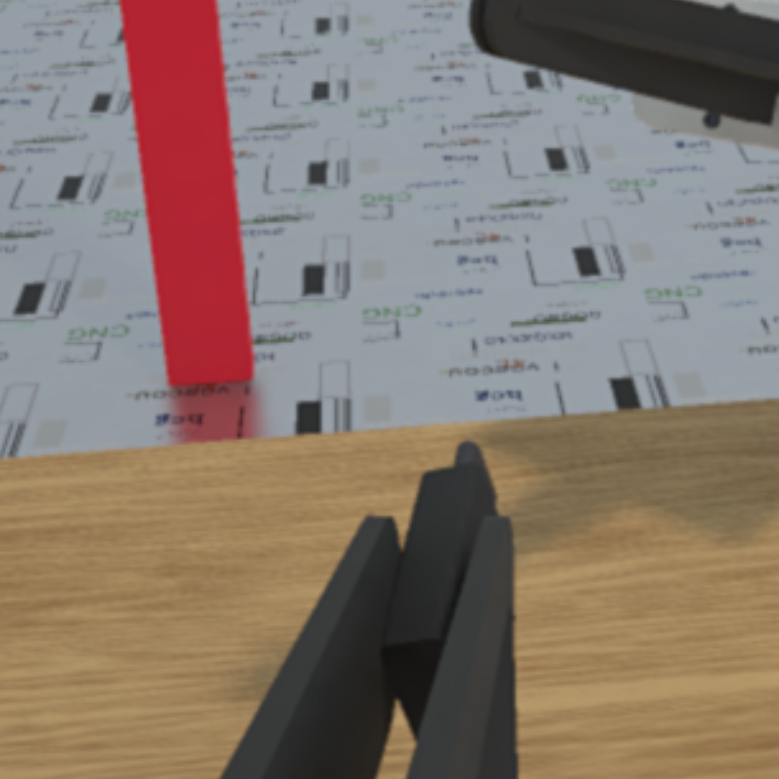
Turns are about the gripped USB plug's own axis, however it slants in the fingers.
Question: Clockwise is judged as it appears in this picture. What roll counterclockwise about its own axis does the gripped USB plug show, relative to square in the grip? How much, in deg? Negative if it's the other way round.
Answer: 15

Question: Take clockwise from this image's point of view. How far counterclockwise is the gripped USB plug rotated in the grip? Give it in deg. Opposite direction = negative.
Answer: 15
